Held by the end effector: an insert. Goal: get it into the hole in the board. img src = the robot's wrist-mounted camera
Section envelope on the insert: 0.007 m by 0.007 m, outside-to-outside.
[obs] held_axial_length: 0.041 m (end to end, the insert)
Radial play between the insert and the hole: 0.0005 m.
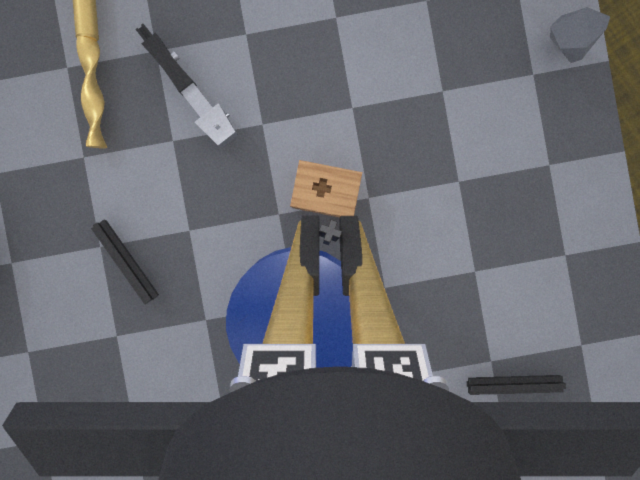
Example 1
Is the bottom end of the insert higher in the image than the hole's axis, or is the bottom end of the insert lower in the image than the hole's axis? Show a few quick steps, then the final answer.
Leading end at (328, 236), hole at (321, 187)
Gap along the axis ≈ 6.2 mm
Pushed straight in, it lands at (328, 236)
Its miss has a component of 48.6 px toward the bottom of the picture
Scale that way ≈ 2.39 px/mm
Offset = 48.6 / 2.39 = 20.3 mm
Answer: lower

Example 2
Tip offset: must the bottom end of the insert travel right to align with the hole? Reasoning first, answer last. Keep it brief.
Leading end at (328, 236), hole at (321, 187)
Gap along the axis ≈ 6.2 mm
Pushed straight in, it lands at (328, 236)
Its miss has a component of 6.7 px right
Scale that way ≈ 2.38 px/mm
Offset = 6.7 / 2.38 = 2.8 mm
Answer: no

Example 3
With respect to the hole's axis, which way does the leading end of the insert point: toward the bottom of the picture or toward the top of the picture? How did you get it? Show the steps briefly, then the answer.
Leading end at (328, 236)
30 mm back along its center line: (329, 232)
If it were straight, that would be at (329, 236)
The difference has a component of 3.7 px toward the top of the picture
At about 2.95 px/mm, that's 3.7 / 2.95 = 1.3 mm
Its back end leans asin(1.3 / 30) = 2° that way, so its leading end points toward the bottom of the picture
Answer: down

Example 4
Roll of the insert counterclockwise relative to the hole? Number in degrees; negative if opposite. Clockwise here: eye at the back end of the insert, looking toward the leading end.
-8

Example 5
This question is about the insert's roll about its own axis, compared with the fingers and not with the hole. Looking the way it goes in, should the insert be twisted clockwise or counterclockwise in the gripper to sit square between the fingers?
It should be twisted counterclockwise in the gripper.

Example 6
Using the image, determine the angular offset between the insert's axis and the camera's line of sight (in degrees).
3

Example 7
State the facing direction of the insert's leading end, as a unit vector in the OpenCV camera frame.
[0.00, 0.03, 1.00]

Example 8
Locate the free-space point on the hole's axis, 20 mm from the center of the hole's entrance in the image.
(321, 181)

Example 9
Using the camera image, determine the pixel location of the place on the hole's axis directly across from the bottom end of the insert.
(321, 186)

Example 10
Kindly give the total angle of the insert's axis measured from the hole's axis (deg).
2
